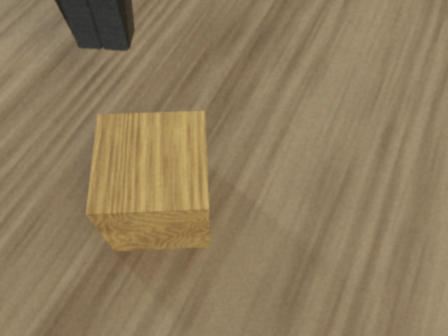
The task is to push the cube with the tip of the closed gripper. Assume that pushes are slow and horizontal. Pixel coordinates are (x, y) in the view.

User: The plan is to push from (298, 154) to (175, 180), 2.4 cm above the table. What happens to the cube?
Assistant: It slides along with almost no turn.
